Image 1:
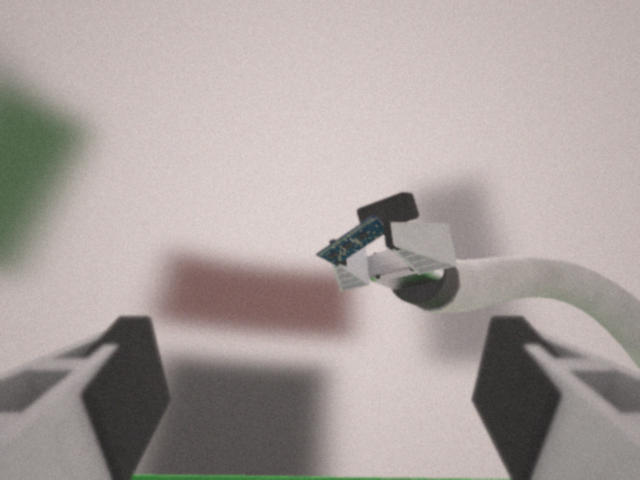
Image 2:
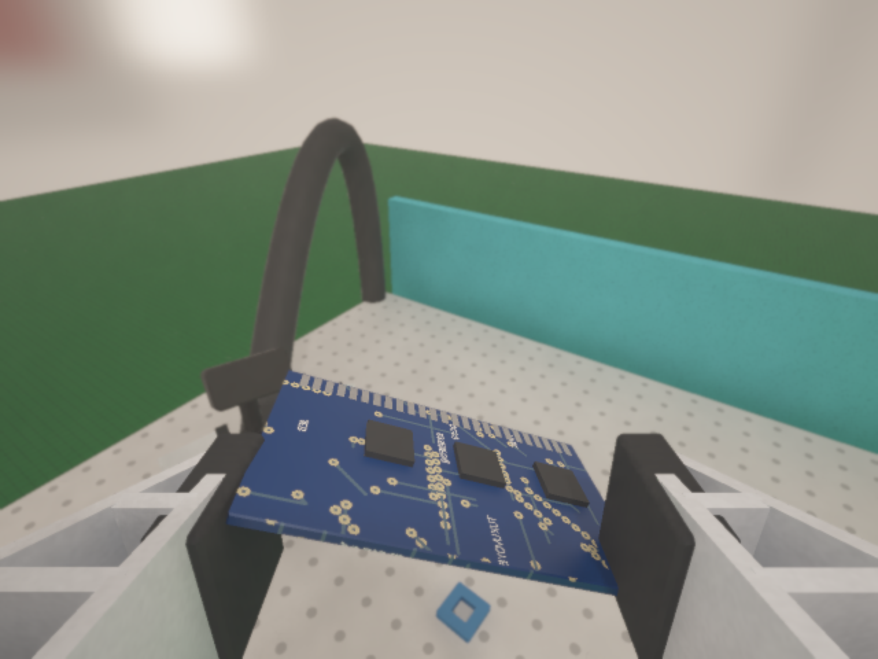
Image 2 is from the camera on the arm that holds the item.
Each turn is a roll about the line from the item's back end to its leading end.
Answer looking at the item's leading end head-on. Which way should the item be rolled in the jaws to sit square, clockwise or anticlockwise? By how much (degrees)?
clockwise, 20.6 degrees

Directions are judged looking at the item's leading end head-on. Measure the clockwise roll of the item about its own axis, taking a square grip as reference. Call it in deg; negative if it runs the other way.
-20.6

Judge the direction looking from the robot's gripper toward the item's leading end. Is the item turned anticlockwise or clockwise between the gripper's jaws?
clockwise

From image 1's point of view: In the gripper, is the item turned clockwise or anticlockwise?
anticlockwise

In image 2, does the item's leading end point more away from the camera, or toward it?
away

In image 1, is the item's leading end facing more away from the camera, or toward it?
toward
